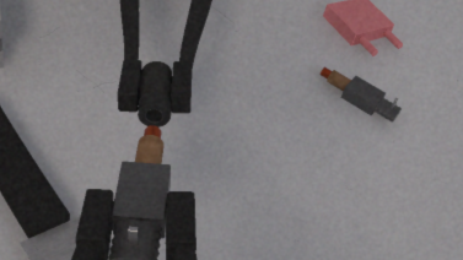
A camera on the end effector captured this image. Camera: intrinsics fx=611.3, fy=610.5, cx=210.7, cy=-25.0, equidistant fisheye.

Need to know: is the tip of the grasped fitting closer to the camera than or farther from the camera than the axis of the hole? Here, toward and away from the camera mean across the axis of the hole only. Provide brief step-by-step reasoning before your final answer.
Tip at (153, 131), hole at (154, 116)
Gap along the axis ≈ 25.4 mm
Pushed straight in, it lands at (156, 76)
Its miss has a component of 39.7 px closer to the camera
Scale that way ≈ 2.27 px/mm
Offset = 39.7 / 2.27 = 17.5 mm
Answer: Closer

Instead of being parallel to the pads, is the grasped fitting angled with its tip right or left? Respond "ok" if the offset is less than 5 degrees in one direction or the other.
ok

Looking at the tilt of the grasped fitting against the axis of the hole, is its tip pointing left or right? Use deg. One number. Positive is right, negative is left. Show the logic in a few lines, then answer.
Tip at (153, 131)
30 mm back along its center line: (140, 211)
If it were straight, that would be at (148, 212)
The difference has a component of 8.3 px left
At about 3.95 px/mm, that's 8.3 / 3.95 = 2.1 mm
Its tail end leans asin(2.1 / 30) = 4° that way, so its tip points right
Answer: 4
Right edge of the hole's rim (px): (162, 116)
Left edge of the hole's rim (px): (145, 115)
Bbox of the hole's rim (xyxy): [145, 110, 162, 122]
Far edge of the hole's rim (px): (153, 122)
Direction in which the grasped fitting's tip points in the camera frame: [0.03, -0.49, 0.87]
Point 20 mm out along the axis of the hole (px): (152, 158)
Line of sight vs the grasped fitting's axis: 44 degrees
